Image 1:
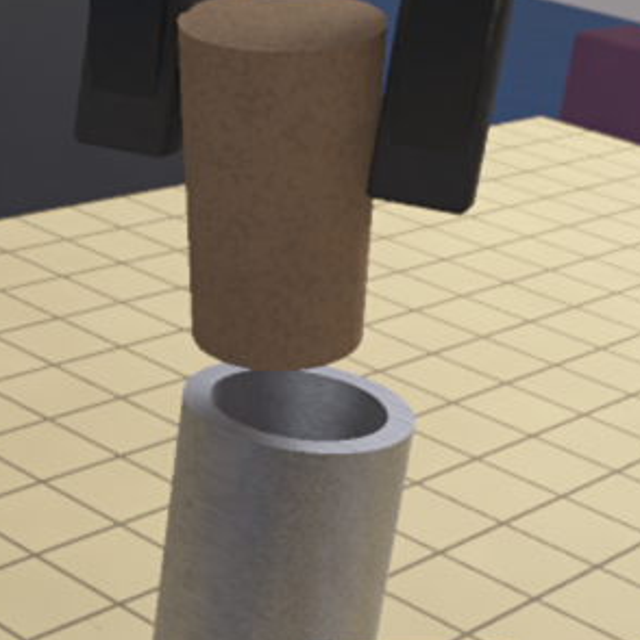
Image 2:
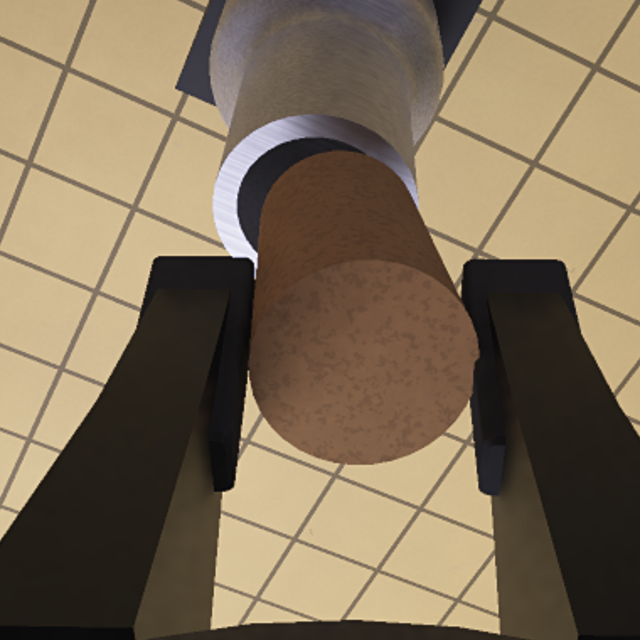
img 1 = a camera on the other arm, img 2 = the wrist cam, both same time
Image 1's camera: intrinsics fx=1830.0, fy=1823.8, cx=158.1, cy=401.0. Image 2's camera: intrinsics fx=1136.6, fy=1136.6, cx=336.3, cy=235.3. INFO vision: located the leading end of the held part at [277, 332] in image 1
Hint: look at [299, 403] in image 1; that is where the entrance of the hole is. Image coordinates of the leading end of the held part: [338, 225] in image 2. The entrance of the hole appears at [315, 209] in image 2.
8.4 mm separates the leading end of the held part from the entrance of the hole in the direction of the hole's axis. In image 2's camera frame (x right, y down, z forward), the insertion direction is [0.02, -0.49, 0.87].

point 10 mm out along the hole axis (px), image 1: [312, 317]
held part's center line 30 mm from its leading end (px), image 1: [281, 56]
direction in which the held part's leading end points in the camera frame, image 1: [0.02, 0.88, 0.47]
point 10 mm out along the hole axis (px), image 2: [312, 250]
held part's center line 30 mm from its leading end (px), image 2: [361, 347]
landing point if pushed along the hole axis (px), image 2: [340, 192]
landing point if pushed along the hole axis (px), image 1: [266, 405]
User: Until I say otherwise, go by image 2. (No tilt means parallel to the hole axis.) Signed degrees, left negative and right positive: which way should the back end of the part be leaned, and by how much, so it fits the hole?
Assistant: -5°
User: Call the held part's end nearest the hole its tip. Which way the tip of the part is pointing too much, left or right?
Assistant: It points too much to the left.
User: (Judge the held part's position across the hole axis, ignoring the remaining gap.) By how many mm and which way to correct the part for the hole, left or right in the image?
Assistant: 2.8 mm left
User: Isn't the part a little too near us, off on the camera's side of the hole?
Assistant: Yes
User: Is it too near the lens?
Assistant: Yes
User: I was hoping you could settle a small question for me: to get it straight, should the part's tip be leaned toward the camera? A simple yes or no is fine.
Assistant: Yes
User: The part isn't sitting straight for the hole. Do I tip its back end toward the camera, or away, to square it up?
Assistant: Away
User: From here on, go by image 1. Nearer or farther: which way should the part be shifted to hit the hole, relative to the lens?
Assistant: Farther
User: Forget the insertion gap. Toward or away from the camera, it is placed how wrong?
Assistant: Too much toward the camera
